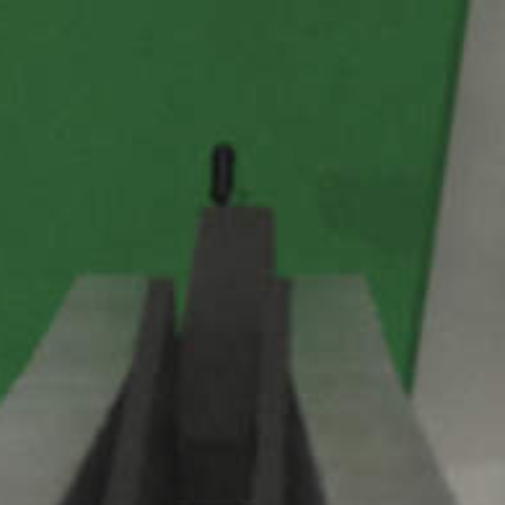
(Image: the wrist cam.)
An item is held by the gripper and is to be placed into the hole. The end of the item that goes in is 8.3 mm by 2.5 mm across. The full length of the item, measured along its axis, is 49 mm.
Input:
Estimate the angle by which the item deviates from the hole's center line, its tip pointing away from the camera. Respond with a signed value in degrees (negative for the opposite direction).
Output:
6
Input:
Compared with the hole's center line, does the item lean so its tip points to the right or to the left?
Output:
right
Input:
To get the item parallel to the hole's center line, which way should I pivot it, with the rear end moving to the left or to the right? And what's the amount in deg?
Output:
right, 2°
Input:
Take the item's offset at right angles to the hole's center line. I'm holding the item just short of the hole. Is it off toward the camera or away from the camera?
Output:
It's off away from the camera.
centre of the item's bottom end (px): [241, 220]
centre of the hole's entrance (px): [222, 175]
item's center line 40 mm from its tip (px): [221, 420]
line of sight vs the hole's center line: 31°
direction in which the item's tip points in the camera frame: [0.00, -0.53, 0.85]
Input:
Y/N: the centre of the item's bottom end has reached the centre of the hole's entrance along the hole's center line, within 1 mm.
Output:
no
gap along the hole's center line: 8.1 mm
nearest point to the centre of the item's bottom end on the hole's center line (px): [221, 211]
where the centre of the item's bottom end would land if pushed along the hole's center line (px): [241, 183]
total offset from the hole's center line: 2.5 mm
